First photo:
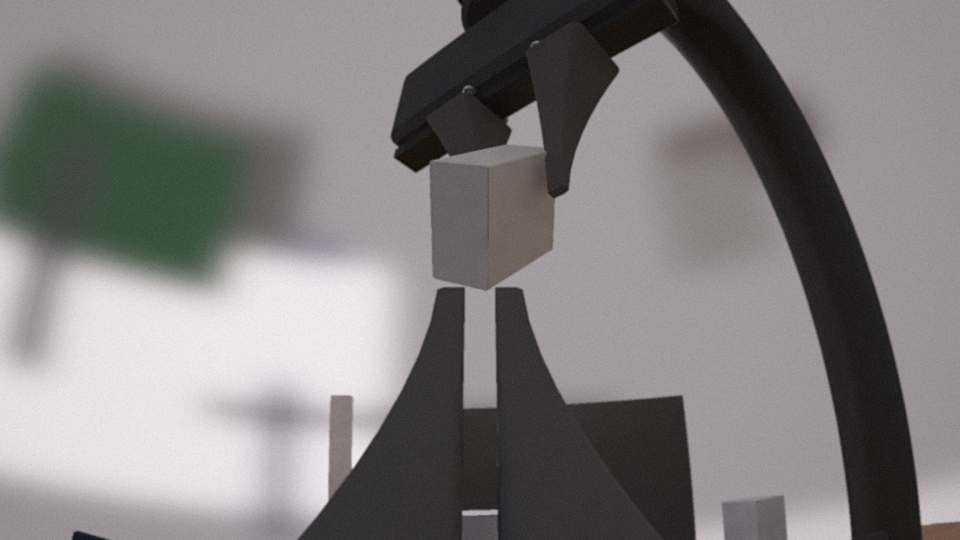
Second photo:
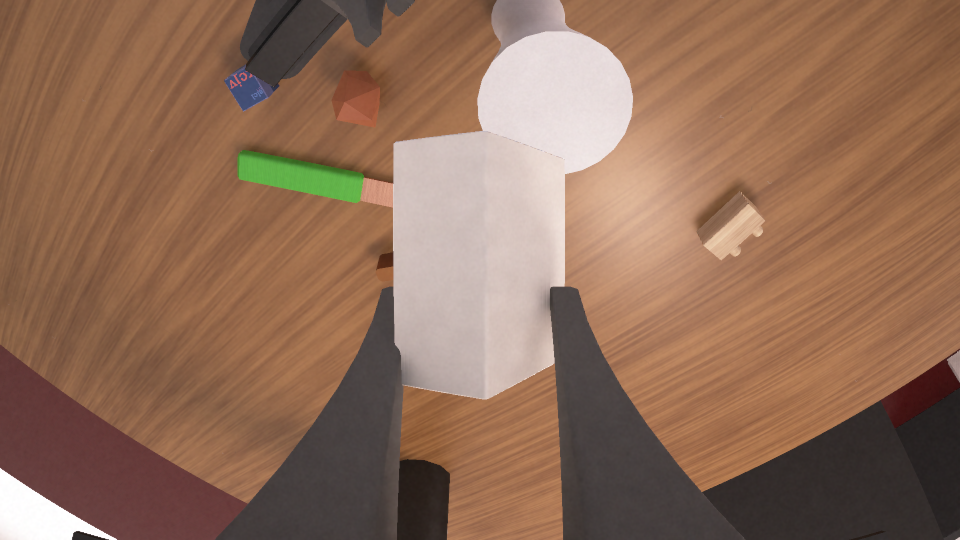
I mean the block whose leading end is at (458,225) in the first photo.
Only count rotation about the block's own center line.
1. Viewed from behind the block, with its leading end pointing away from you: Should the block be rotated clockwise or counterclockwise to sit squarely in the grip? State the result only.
clockwise

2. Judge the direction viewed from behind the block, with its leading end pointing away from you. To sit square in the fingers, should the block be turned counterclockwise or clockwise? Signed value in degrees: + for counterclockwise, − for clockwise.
-30

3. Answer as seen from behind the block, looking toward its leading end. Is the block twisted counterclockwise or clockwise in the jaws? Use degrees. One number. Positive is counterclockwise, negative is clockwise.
30
